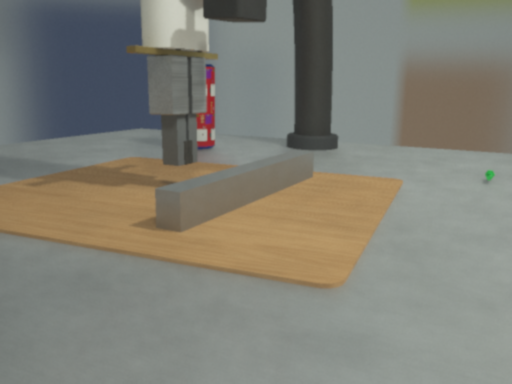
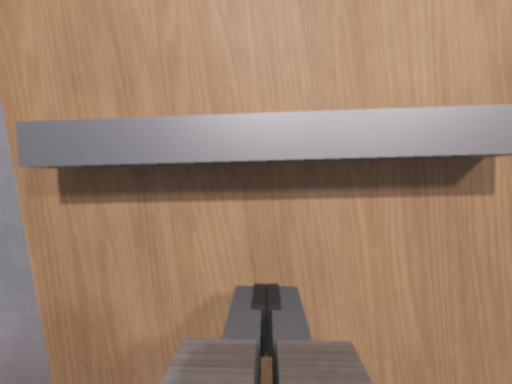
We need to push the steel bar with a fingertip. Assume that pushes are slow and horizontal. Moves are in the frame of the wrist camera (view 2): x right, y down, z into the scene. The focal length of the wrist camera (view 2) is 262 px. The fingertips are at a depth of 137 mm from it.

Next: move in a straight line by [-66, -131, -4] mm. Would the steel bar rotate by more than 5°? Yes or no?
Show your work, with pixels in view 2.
The push goes from [266, 304] to [135, 48].
In view 2, it goes mostly up.
The center of mass is at [267, 140].
The push's line passes left of the center of mass.
Pushing up, left of the center of mass, turns it clockwise.
Answer: Yes

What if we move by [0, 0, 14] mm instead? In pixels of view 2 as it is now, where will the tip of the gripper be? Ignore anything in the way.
[265, 293]
